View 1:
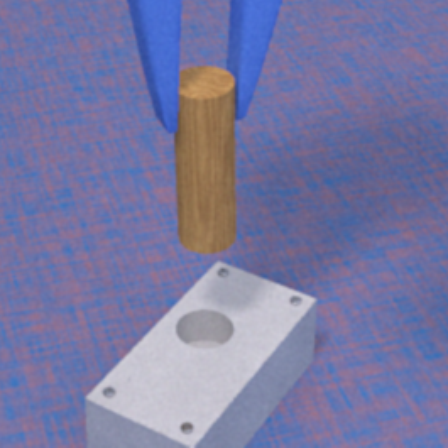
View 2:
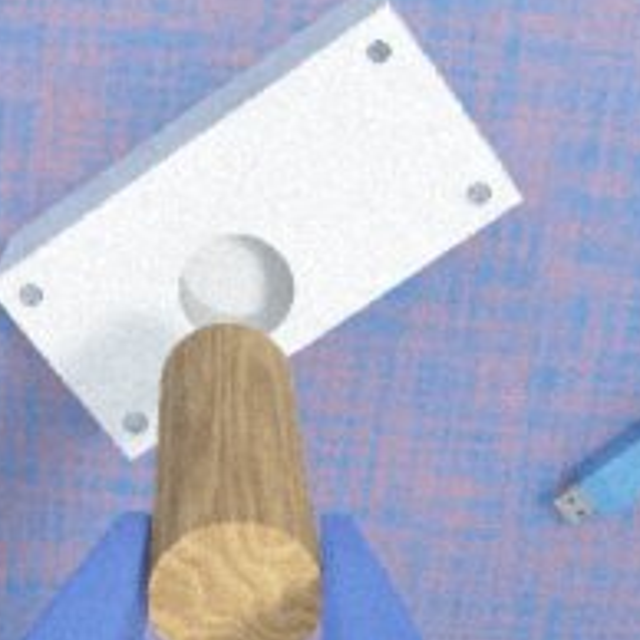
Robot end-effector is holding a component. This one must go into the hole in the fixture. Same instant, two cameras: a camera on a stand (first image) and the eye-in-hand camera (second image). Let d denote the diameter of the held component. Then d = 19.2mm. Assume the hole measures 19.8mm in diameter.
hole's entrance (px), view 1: (204, 328)
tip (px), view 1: (207, 235)
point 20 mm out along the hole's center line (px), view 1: (205, 282)
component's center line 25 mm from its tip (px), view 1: (205, 172)
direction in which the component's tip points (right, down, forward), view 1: [0.03, 0.87, 0.50]
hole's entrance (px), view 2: (236, 289)
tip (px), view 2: (227, 384)
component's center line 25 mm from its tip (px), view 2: (230, 461)
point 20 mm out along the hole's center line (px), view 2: (234, 333)
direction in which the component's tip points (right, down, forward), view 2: [-0.07, -0.26, 0.96]
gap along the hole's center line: 38.7 mm
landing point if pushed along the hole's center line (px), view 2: (231, 292)
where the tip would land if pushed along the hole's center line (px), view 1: (206, 327)
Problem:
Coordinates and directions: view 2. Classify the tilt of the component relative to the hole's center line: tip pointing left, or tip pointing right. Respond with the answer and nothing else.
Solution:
left
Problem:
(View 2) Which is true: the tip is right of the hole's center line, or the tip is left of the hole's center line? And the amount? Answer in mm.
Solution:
0.8 mm left
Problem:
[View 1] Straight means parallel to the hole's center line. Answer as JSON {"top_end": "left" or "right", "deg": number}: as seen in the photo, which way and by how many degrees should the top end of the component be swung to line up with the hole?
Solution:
{"top_end": "right", "deg": 2}
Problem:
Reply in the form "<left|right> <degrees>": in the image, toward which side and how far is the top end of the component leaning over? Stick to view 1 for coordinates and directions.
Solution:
left 2
